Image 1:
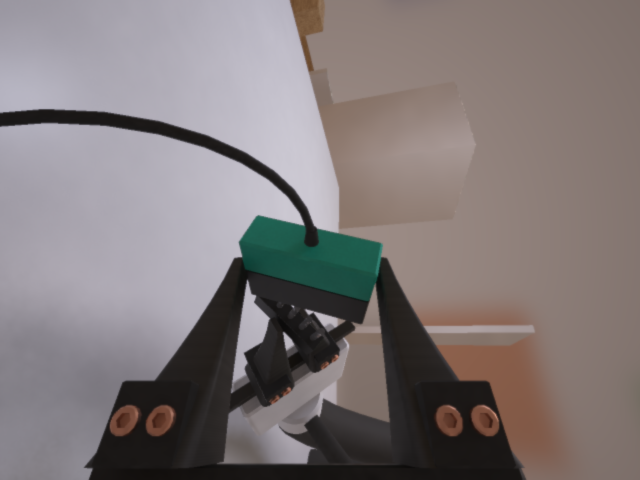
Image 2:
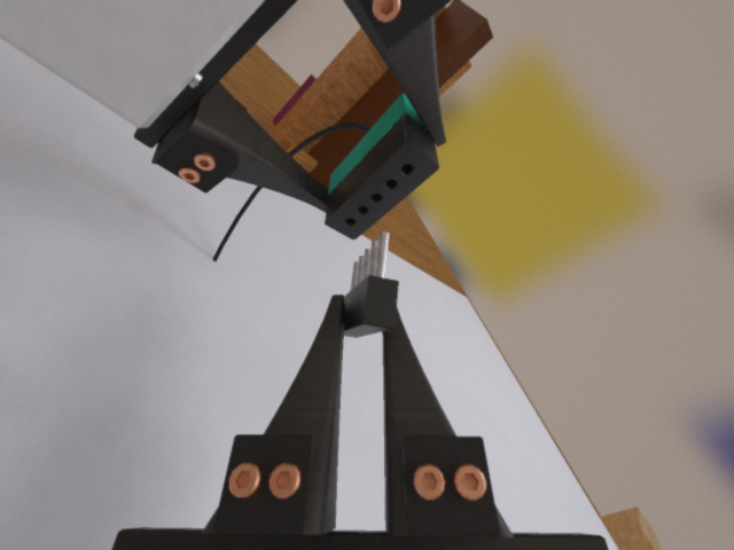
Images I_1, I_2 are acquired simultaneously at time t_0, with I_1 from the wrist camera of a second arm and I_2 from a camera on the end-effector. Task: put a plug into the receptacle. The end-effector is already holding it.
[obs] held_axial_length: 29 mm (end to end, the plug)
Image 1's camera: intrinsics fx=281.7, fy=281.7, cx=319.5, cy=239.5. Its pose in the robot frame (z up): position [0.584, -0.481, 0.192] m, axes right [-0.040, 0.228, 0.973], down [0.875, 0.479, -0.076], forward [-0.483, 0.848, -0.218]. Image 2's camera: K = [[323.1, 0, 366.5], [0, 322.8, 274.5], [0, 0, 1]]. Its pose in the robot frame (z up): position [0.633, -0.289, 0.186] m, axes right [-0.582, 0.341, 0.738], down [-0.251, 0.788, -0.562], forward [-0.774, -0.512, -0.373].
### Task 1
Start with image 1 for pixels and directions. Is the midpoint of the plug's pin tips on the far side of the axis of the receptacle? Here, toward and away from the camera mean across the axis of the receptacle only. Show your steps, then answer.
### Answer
Image 1: leading end at (297, 307), receptacle at (310, 293)
Image 2: leading end at (369, 250), receptacle at (376, 198)
Let g be the gap along the axis, d the offset away from image 1's camera, and s the offset to the right in image 1
s ≈ -5.8 mm
In image 1 it looks 6.9 mm out along the axis: 0.55 g - 0.84 d - 0.04 s = 6.9
In image 2 it looks 17.6 mm out along the axis: 0.65 g + 0.65 d - 0.39 s = 17.6
Solving: g = 19.1 mm, d = 4.5 mm
=> yes
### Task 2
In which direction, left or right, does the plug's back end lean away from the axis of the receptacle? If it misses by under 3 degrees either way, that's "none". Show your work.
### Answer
Leading end at (297, 307)
20 mm back along its center line: (288, 318)
If it were straight, that would be at (298, 327)
The difference has a component of 9.7 px left
At about 1.88 px/mm, that's 9.7 / 1.88 = 5.2 mm
Its back end leans asin(5.2 / 20) = 15° that way, so its leading end points right
=> left
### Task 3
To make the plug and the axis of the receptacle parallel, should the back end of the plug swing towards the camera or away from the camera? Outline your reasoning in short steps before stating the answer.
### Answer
Leading end at (297, 307)
20 mm back along its center line: (288, 318)
If it were straight, that would be at (298, 327)
The difference has a component of 8.0 px away from the camera
At about 1.73 px/mm, that's 8.0 / 1.73 = 4.6 mm
Its back end leans asin(4.6 / 20) = 13° that way, so its leading end points towards the camera
=> towards
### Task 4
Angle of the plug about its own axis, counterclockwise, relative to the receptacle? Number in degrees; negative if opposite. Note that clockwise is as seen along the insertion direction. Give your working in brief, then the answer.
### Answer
Across its leading end, its midline runs from (271, 282) to (324, 333)
Matched to the receptacle, that would run from (263, 293) to (330, 321)
So it's rolled about 22° counterclockwise
=> +22
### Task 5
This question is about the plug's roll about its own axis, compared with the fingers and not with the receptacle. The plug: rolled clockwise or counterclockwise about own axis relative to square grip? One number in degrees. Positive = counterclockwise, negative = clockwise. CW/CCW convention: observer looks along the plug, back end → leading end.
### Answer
-17
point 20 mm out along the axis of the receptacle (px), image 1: (309, 316)
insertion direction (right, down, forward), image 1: [0.04, -0.69, -0.72]
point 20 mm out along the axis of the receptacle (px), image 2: (376, 238)
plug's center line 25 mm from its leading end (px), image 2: (360, 321)
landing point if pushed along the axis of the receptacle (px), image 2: (369, 212)
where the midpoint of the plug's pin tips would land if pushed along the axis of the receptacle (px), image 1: (296, 284)
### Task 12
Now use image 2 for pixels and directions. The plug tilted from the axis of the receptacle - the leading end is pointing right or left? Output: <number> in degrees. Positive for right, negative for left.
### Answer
+6
